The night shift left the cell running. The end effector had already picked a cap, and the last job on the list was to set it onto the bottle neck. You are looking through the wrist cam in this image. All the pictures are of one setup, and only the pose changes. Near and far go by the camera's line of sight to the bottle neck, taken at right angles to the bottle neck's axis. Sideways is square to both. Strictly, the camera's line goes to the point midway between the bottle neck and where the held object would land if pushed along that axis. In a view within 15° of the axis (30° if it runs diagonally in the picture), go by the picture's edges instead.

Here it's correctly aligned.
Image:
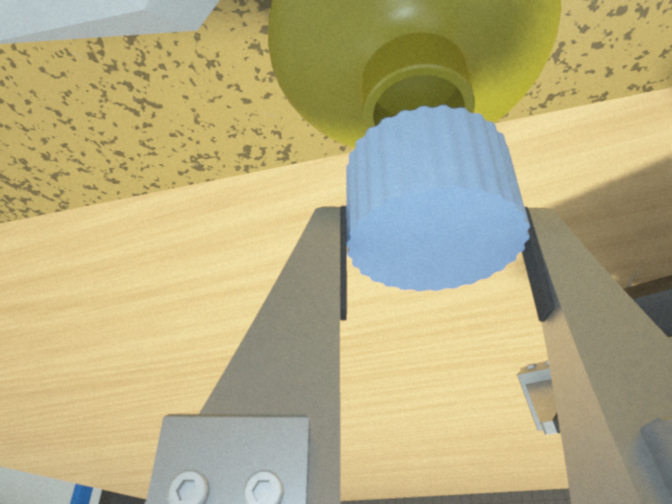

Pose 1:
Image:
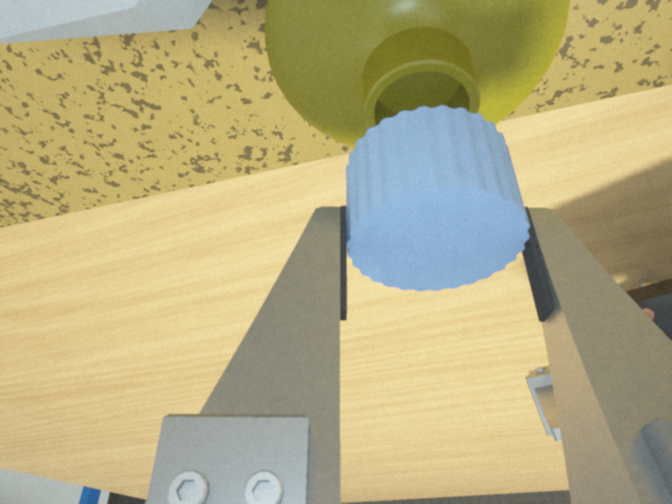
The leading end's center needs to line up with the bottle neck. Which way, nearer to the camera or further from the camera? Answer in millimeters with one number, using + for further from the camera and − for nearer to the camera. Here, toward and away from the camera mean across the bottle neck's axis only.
-3.0

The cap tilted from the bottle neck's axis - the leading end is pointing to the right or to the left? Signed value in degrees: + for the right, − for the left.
0
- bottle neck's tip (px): (421, 112)
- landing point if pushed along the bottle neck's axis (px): (419, 123)

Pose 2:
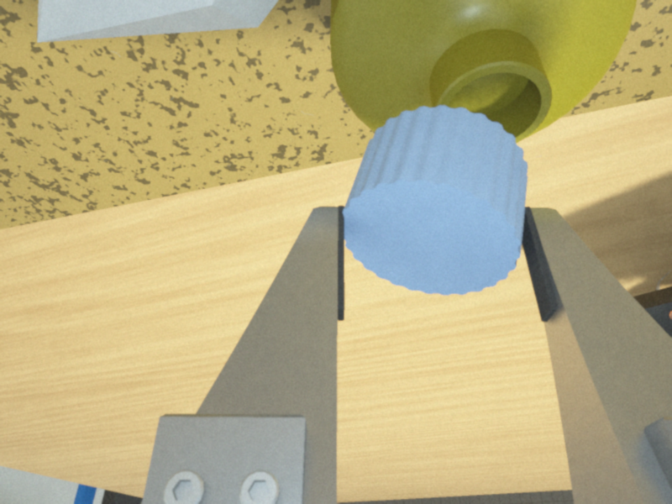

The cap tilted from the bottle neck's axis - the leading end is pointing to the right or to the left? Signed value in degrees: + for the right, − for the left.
+15
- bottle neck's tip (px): (492, 112)
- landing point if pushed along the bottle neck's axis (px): (434, 121)

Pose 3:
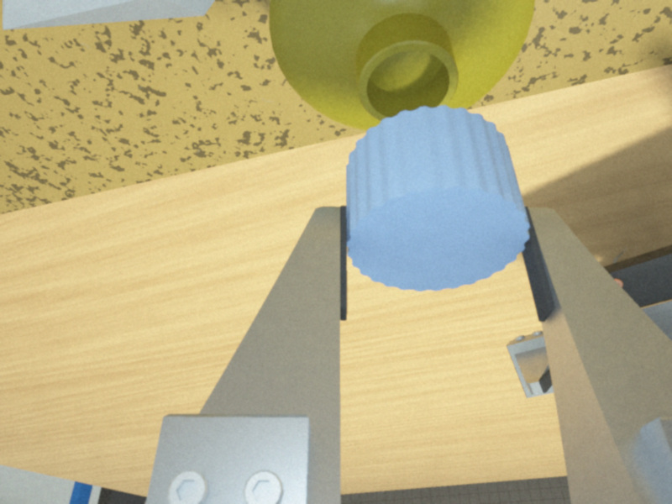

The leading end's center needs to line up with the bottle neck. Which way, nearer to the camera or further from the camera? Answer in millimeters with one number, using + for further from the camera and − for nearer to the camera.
+3.6

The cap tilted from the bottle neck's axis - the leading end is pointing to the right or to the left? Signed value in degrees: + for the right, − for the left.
+1
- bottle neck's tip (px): (407, 87)
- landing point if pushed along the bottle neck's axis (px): (410, 73)

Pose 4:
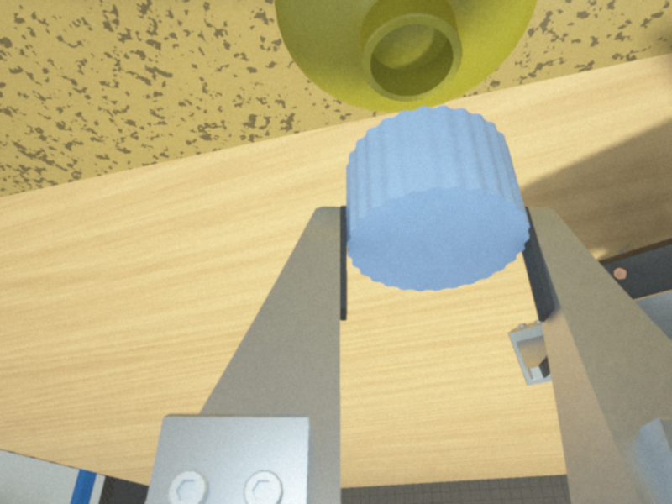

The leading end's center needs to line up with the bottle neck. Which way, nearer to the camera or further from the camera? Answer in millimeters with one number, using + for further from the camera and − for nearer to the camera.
+0.6

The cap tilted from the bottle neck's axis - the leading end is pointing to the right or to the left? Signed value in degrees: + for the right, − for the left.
0
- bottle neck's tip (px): (411, 62)
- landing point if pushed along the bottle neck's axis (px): (411, 60)

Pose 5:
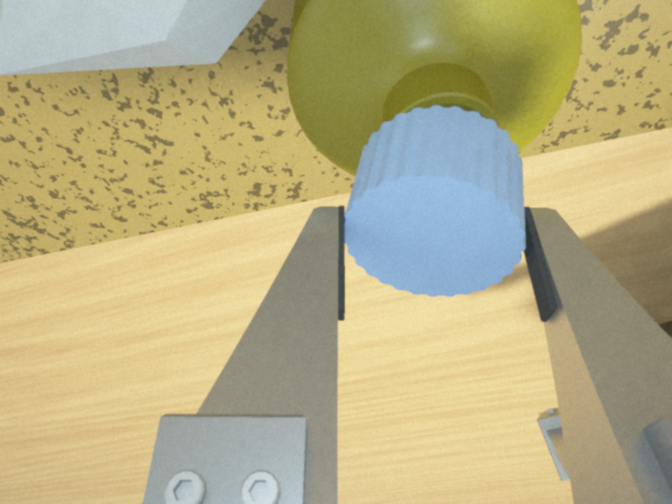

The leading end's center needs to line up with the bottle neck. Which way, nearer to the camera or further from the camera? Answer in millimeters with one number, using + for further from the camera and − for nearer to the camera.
+0.7

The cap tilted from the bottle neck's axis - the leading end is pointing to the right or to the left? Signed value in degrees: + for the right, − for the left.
+11
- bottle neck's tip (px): (441, 143)
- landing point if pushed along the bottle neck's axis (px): (432, 143)

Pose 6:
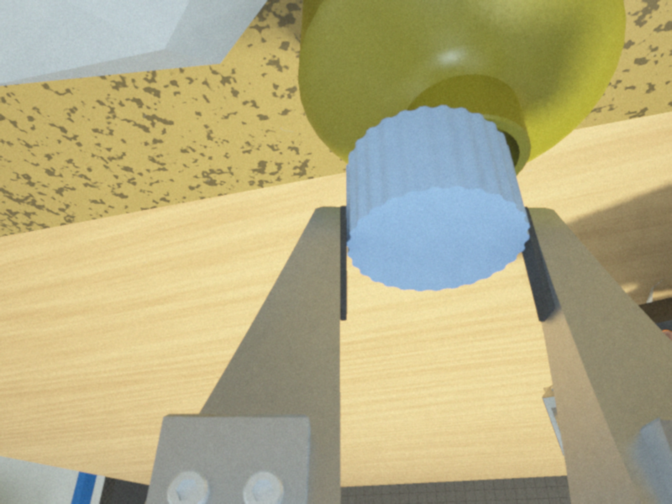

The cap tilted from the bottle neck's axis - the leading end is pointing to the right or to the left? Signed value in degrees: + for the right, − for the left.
0
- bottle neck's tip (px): (467, 162)
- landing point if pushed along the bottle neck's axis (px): (425, 166)

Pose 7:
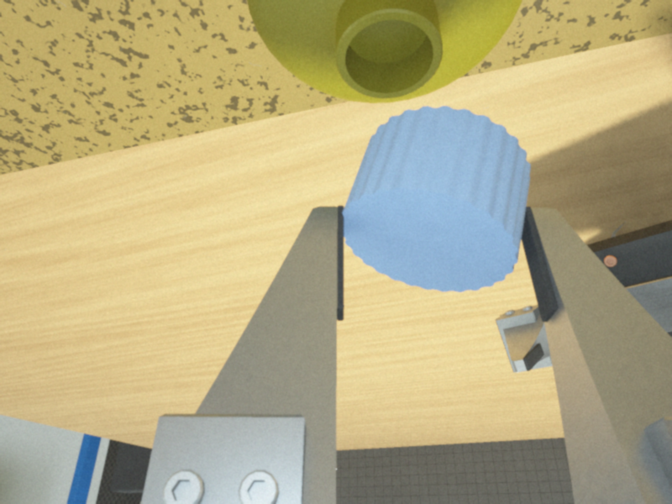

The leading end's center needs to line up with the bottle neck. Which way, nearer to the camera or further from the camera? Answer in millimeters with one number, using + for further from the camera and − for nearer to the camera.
-3.1

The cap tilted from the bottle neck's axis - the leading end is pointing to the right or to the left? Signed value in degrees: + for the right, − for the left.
+17
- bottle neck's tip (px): (388, 59)
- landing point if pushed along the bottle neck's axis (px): (430, 63)
